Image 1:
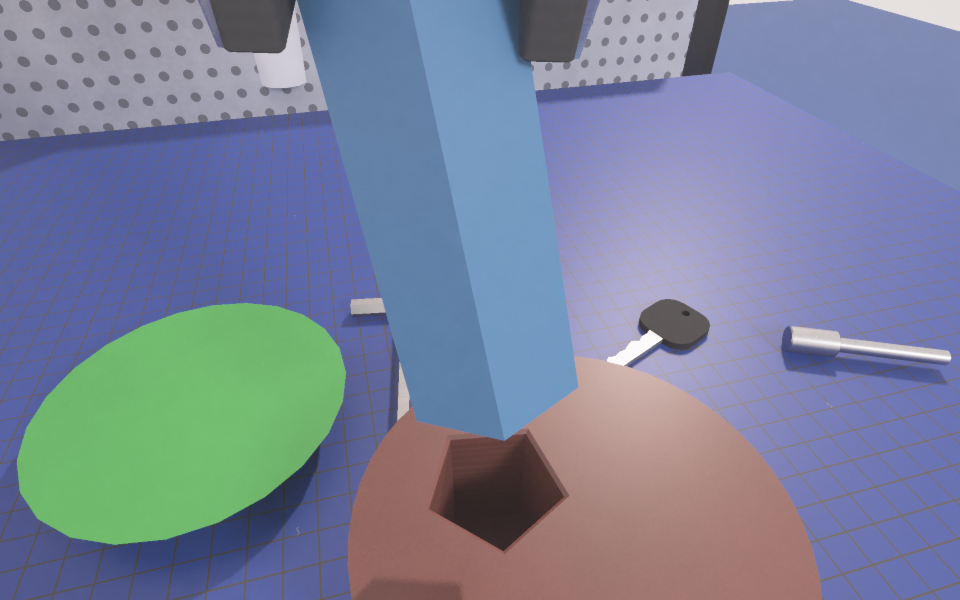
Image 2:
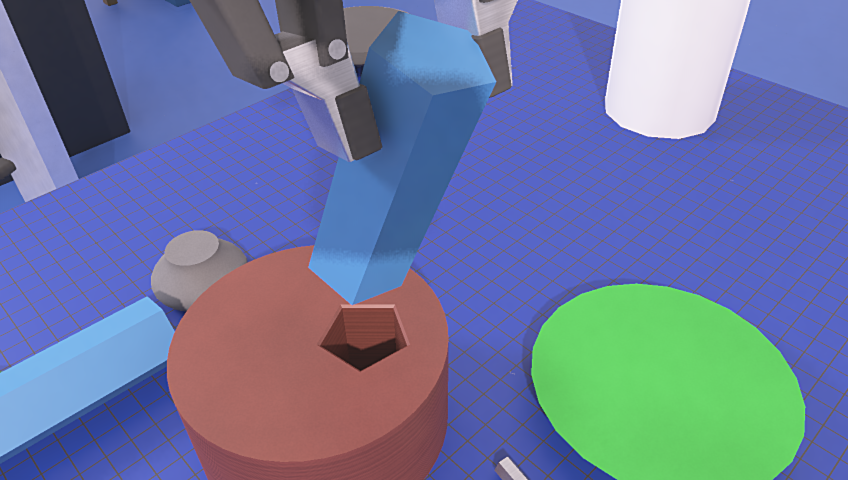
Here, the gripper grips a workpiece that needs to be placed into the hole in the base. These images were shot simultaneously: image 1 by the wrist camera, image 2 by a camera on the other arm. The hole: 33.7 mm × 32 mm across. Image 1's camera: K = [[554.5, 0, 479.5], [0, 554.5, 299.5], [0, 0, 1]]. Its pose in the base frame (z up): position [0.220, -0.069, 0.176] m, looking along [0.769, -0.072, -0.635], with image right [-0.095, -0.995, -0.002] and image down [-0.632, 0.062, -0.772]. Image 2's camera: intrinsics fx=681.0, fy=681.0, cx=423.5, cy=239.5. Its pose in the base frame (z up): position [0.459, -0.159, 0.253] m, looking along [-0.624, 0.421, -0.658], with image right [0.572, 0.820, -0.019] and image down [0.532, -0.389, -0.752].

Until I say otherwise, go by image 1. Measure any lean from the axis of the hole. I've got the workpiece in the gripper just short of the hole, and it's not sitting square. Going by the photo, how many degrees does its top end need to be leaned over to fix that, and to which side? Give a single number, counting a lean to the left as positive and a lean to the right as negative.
-12°
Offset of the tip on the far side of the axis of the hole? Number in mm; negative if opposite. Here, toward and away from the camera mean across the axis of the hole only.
-1
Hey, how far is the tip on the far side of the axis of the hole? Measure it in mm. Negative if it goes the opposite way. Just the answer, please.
-1
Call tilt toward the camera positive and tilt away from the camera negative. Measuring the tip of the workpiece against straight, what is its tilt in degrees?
+16°
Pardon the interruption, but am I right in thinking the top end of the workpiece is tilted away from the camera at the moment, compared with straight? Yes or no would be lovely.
Yes
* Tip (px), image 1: [494, 390]
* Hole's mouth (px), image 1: [494, 481]
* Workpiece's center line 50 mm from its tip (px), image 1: [443, 152]
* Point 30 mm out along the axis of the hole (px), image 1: [496, 403]
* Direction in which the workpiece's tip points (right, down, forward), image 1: [0.19, 0.91, 0.38]
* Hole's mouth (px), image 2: [364, 333]
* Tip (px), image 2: [356, 264]
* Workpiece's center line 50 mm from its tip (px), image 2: [392, 168]
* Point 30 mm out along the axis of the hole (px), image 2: [358, 278]
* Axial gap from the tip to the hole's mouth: 36 mm
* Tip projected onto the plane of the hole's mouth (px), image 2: [364, 330]
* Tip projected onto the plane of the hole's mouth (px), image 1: [492, 484]
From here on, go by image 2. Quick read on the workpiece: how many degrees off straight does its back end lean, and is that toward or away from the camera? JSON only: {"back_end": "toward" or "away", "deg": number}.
{"back_end": "toward", "deg": 12}
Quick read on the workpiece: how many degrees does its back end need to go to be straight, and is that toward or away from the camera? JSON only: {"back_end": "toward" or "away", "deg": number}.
{"back_end": "away", "deg": 12}
